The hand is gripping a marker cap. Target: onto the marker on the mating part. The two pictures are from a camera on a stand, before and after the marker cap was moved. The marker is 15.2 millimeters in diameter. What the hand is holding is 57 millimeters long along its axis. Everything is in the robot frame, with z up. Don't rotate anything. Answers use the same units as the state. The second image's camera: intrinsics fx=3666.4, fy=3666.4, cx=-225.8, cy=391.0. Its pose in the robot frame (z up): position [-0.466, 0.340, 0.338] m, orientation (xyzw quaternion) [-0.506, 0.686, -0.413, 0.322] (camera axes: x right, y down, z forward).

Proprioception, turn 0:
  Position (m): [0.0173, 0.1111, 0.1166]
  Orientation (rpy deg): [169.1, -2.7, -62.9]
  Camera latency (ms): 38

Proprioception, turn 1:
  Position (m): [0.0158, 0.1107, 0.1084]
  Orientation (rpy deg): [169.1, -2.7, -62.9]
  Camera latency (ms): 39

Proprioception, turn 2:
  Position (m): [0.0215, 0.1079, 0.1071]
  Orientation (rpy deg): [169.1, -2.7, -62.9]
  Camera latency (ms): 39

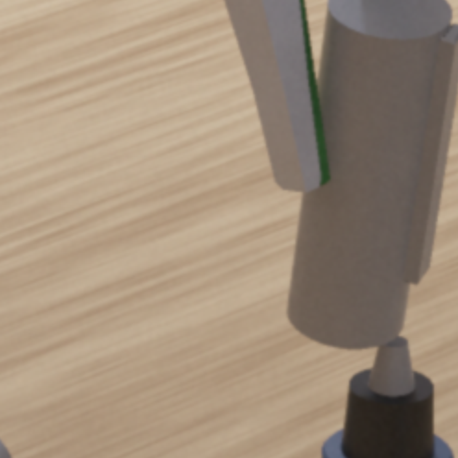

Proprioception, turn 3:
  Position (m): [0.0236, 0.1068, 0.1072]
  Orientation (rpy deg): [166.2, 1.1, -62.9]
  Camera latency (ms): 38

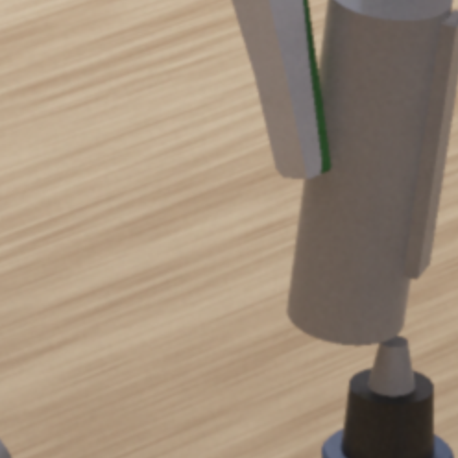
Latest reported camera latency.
38 ms
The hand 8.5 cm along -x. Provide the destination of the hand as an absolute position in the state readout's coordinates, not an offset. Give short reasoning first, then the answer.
Now at [0.0236, 0.1068, 0.1072]
Move by [-0.0850, 0.0000, 0.0000]
x: 0.0236 - 0.0850 = -0.0614
y: 0.1068 + 0.0000 = 0.1068
z: 0.1072 + 0.0000 = 0.1072
Final answer: [-0.0614, 0.1068, 0.1072]
